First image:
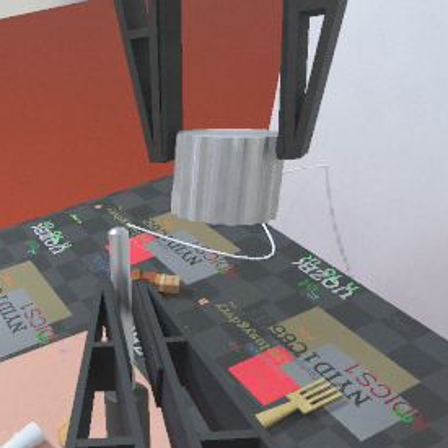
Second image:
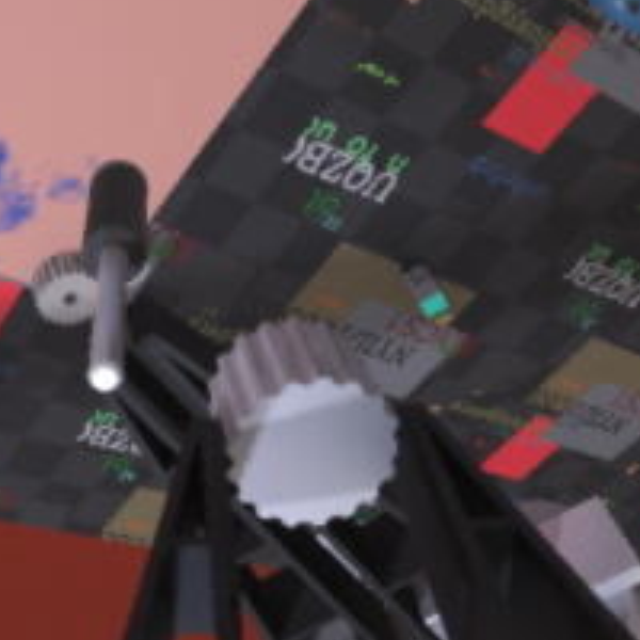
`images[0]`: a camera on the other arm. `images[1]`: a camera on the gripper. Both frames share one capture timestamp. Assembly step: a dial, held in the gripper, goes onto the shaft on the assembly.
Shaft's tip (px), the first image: (118, 228)
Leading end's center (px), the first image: (222, 213)
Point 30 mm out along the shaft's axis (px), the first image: (112, 112)
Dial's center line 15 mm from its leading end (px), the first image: (228, 148)
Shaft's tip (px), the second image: (105, 379)
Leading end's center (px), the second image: (286, 388)
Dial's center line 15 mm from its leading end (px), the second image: (308, 441)
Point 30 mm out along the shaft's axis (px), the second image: (97, 492)
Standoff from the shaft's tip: 5 mm
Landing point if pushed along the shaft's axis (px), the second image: (282, 371)
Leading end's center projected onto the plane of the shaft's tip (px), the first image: (222, 234)
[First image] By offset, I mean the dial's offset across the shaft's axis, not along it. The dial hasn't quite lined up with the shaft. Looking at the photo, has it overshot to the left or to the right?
It has overshot to the right.
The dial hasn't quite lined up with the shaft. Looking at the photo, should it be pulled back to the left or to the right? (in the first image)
It should be pulled back to the left.
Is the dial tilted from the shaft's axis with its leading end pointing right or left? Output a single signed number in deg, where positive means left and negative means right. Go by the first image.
+5
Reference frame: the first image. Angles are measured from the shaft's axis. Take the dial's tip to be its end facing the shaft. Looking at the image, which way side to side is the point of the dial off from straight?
Left
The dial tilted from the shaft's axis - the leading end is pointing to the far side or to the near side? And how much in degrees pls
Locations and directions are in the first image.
Far side, 1°
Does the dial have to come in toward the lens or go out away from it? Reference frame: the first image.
out
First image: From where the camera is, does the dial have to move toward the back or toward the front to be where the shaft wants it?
back
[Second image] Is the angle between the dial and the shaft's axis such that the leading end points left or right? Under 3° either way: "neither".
Left
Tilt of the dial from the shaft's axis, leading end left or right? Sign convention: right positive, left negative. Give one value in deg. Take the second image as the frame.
-5
